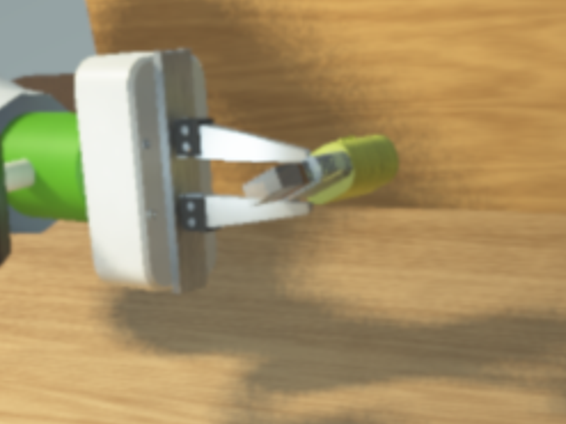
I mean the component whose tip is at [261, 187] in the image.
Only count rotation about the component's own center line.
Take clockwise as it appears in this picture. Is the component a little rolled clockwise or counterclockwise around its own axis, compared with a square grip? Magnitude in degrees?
counterclockwise, 25 deg
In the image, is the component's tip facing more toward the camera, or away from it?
toward
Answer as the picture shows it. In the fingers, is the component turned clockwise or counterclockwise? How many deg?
counterclockwise, 25 deg
